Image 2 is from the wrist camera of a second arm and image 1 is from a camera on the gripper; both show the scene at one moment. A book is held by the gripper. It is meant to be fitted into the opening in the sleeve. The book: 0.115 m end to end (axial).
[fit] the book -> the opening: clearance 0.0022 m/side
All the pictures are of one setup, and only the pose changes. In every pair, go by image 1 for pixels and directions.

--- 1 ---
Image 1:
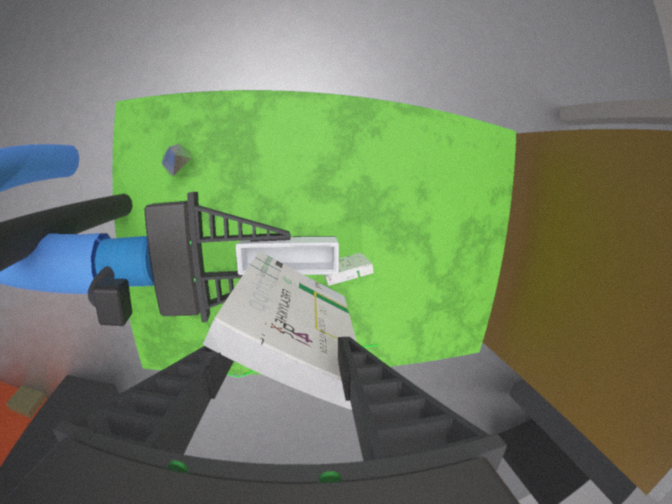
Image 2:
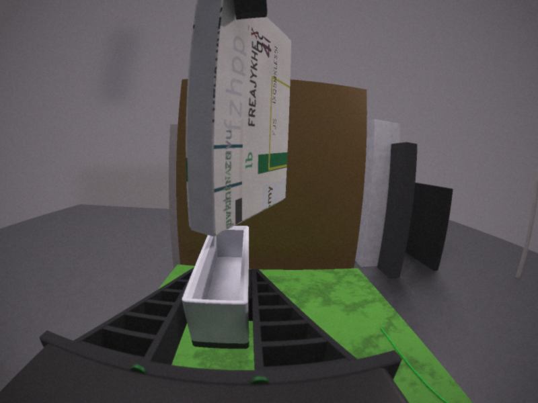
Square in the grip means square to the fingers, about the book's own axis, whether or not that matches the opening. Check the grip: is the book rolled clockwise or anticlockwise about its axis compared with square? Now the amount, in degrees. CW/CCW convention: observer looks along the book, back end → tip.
31° clockwise

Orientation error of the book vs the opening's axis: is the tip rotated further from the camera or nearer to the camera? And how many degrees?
0°

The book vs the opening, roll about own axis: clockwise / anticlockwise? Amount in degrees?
31° clockwise
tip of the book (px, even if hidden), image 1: (297, 282)
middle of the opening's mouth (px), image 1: (286, 259)
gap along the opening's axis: 22 mm

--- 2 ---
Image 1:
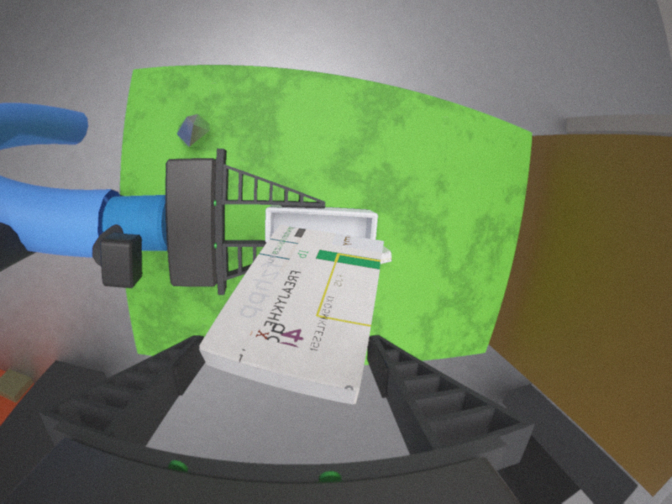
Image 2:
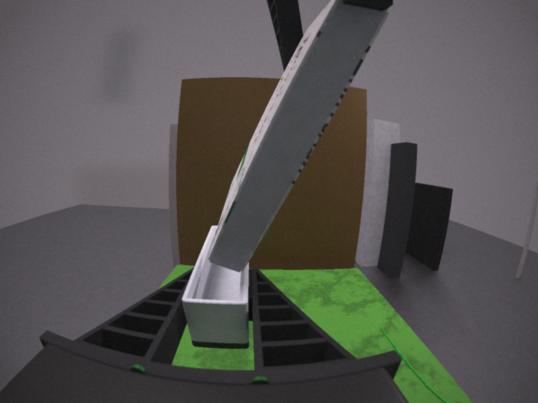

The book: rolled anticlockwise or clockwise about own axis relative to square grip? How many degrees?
1° clockwise

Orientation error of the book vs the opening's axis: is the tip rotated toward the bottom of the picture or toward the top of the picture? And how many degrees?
21° up

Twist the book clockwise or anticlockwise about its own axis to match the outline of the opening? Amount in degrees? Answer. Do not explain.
1° anticlockwise
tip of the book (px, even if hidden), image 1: (330, 241)
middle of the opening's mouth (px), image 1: (321, 227)
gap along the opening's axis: 19 mm

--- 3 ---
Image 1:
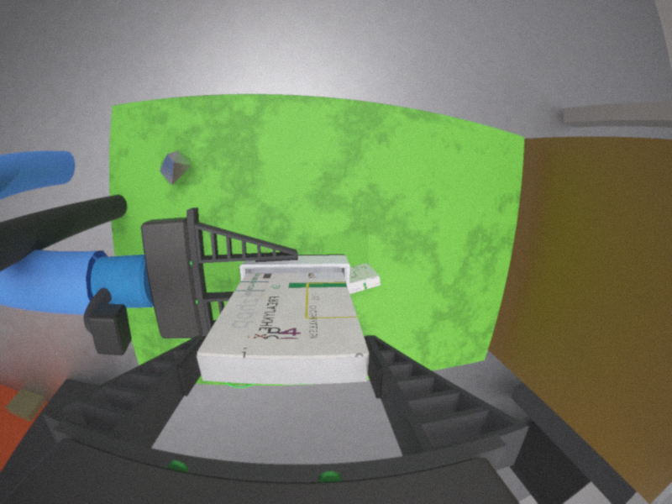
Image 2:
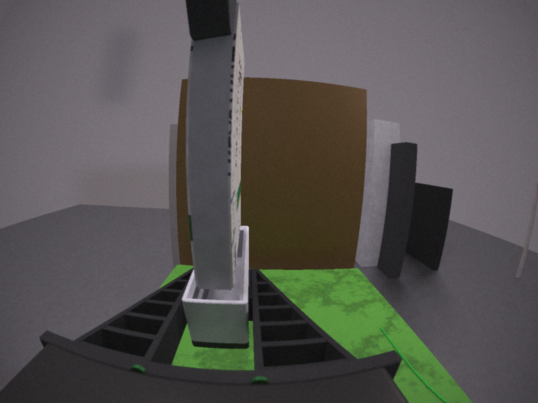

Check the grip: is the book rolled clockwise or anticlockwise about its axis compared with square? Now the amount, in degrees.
0°

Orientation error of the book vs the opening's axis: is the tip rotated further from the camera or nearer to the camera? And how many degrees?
0°

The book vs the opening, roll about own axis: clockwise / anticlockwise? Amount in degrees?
0°
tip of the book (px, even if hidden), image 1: (294, 282)
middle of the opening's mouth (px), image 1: (294, 281)
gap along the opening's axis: 3 mm
